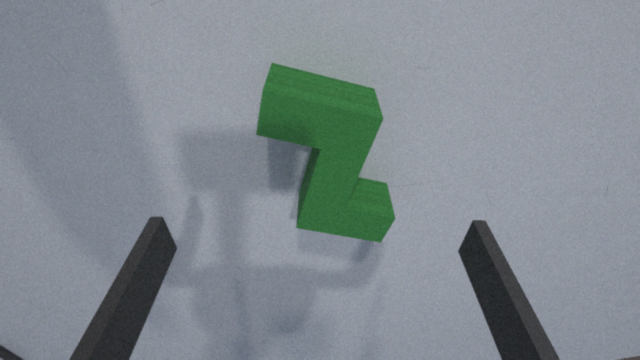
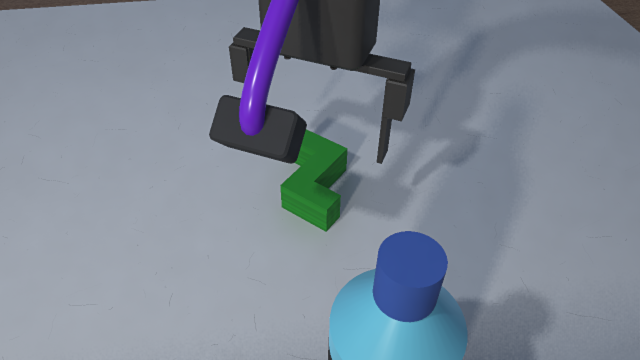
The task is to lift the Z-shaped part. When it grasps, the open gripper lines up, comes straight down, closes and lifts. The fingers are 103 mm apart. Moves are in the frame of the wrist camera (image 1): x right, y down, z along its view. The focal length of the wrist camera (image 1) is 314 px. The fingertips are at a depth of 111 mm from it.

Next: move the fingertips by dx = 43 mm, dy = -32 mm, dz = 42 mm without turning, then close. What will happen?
It's held firmly, and lifts cleanly.

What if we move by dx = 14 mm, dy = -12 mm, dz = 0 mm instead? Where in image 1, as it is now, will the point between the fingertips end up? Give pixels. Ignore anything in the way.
(358, 197)

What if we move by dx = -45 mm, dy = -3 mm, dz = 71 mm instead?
(240, 207)
